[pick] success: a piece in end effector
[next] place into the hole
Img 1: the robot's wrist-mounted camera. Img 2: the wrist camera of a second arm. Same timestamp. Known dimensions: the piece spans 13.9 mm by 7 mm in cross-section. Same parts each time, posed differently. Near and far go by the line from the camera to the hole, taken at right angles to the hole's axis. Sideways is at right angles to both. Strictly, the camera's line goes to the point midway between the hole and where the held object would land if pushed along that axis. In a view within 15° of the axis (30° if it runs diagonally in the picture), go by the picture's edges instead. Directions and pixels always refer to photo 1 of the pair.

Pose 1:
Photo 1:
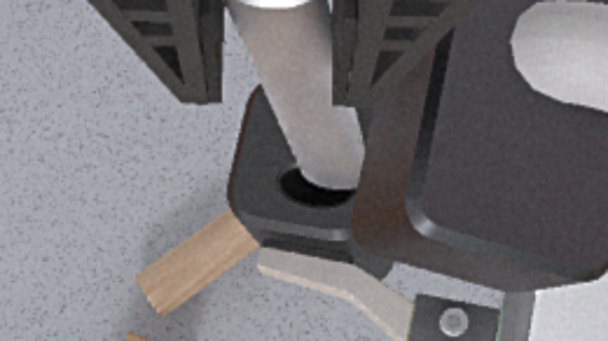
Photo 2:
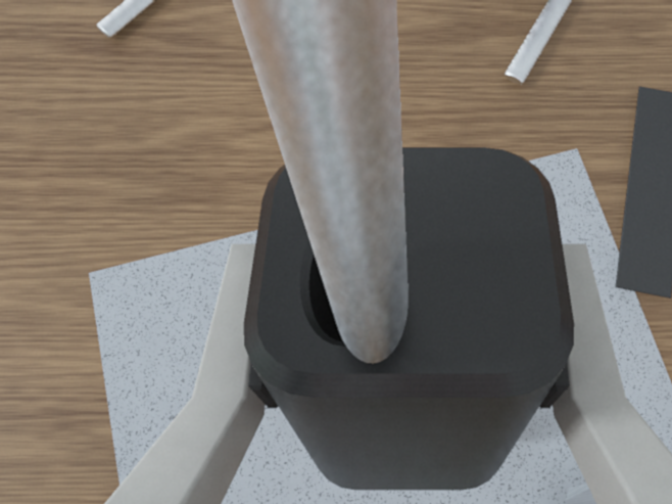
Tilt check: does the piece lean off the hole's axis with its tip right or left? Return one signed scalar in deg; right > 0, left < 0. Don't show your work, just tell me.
-1
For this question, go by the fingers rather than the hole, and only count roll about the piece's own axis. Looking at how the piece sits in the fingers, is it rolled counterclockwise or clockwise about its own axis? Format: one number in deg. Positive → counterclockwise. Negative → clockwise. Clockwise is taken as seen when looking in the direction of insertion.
-8
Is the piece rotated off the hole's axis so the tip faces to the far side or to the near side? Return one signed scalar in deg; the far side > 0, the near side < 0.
2

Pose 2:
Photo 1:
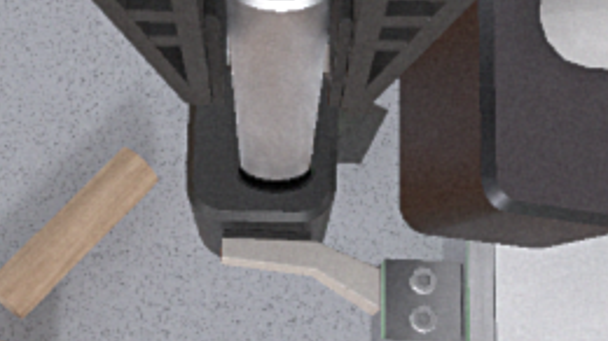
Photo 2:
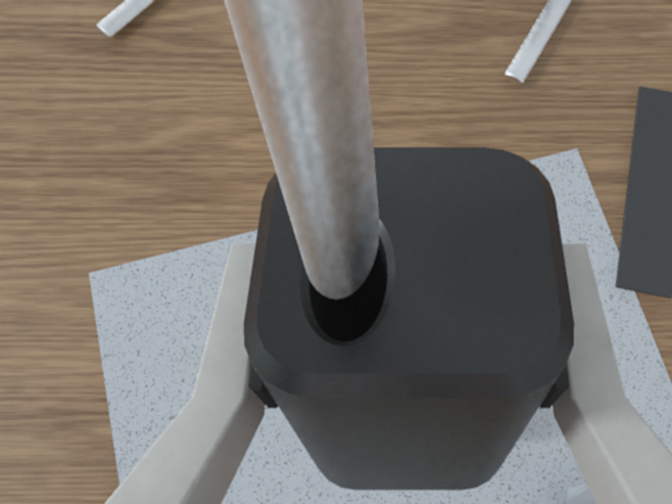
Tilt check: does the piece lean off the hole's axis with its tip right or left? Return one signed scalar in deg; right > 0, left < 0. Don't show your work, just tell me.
0
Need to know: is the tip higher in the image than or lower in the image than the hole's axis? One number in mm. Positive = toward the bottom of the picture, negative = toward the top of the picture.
0.0
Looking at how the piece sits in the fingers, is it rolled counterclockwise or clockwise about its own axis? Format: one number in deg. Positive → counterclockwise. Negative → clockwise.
0
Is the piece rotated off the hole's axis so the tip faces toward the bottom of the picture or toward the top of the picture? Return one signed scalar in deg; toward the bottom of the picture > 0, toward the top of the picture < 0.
0
